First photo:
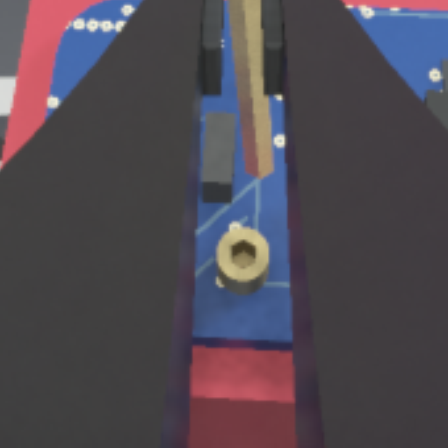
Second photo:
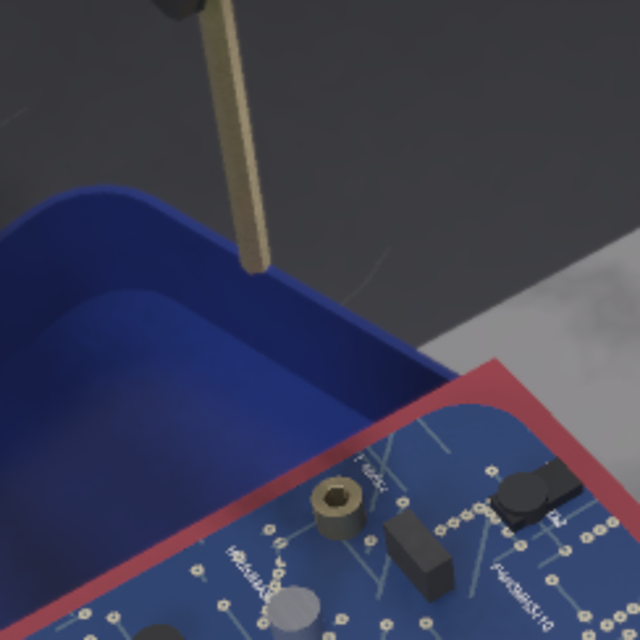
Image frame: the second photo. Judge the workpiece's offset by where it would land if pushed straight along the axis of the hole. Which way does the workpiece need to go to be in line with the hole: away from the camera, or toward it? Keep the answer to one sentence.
It needs to go toward the camera.

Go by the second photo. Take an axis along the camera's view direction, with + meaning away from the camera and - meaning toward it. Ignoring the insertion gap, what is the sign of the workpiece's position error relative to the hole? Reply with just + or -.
+

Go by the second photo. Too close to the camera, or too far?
Too far.

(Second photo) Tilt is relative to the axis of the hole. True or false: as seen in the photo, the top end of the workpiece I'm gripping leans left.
False

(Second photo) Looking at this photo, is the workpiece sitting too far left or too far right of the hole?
It's sitting too far left.

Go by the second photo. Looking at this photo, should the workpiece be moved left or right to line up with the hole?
It should be moved right.

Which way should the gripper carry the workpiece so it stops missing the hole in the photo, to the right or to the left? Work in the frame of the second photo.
It should carry it to the right.
